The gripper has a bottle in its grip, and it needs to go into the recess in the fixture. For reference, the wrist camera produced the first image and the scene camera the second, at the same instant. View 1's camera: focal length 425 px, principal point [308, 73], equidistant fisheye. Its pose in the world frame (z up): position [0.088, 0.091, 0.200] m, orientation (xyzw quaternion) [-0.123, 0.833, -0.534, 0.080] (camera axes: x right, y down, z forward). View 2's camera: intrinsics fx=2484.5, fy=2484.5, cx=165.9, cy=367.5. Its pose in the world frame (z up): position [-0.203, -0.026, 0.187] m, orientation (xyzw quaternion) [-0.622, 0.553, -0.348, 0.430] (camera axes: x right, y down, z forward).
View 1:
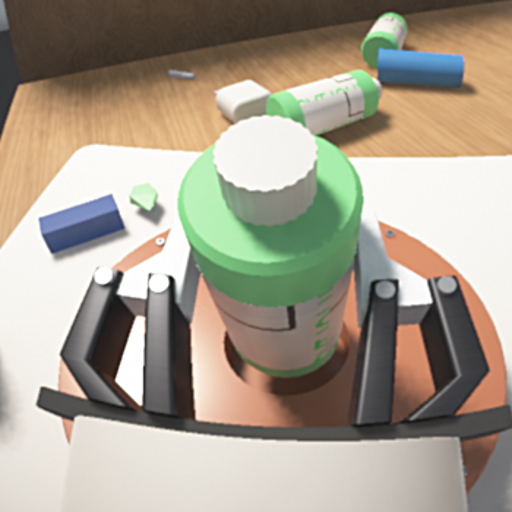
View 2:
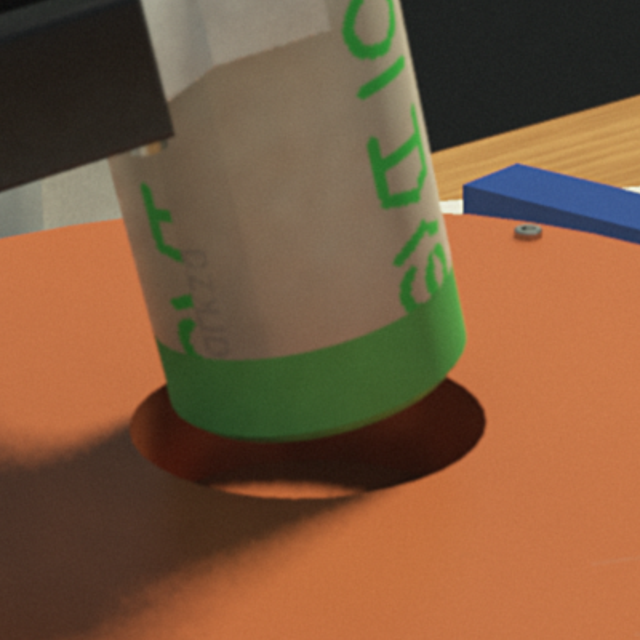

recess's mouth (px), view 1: [286, 340]
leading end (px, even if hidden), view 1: [285, 328]
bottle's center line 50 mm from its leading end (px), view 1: [278, 273]
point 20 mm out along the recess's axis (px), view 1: [284, 315]
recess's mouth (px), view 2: [307, 420]
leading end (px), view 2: [319, 375]
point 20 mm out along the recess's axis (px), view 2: [304, 290]
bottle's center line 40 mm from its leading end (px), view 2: [259, 117]
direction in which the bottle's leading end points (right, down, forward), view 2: [0.23, 0.88, 0.41]
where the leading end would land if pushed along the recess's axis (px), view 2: [320, 418]
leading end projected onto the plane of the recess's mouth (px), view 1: [286, 336]
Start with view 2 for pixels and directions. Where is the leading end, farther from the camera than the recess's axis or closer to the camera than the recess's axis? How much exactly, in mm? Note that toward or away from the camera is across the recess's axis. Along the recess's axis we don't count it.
farther, 0.4 mm
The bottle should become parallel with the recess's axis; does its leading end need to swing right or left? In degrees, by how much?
left, 11°
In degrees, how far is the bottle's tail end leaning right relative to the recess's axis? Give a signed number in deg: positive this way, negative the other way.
-11
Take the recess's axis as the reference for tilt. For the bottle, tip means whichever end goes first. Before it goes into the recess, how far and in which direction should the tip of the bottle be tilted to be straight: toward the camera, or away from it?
2° toward the camera
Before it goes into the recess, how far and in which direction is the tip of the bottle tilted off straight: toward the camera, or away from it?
2° away from the camera
